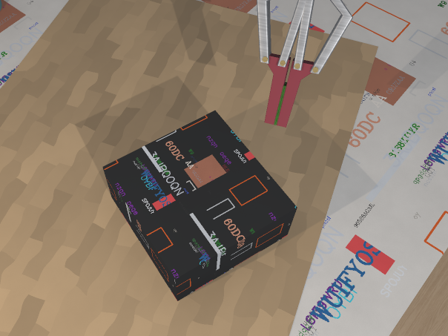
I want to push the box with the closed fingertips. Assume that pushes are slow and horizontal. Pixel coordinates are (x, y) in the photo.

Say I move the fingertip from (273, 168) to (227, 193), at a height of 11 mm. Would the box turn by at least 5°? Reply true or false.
false
